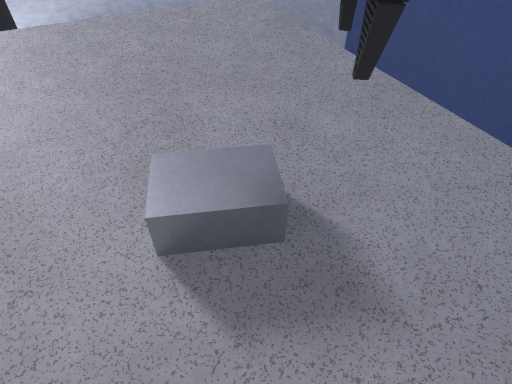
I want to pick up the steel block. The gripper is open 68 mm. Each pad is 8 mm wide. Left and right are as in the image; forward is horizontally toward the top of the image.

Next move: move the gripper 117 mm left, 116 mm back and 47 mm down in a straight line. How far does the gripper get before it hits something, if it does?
All the way
